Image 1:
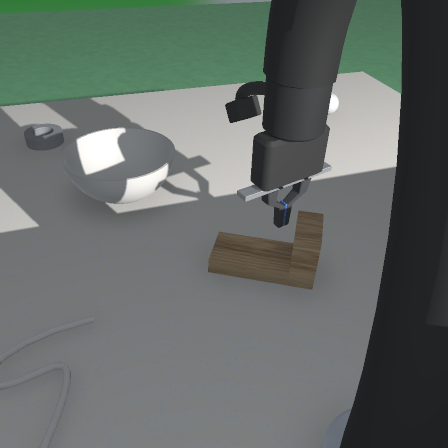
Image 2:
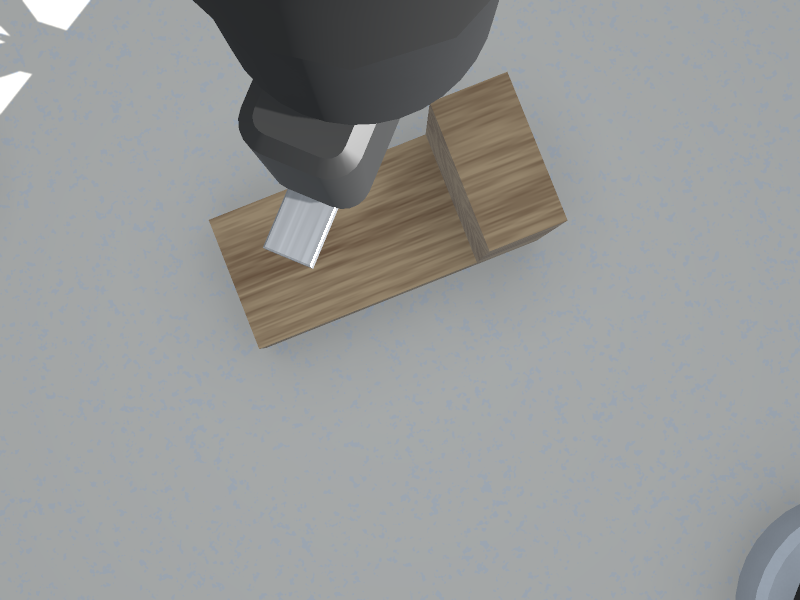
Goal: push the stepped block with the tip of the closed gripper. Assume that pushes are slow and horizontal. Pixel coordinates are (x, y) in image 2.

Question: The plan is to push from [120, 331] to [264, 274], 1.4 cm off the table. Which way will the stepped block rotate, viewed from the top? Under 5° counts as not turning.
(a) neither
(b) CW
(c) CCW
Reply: a
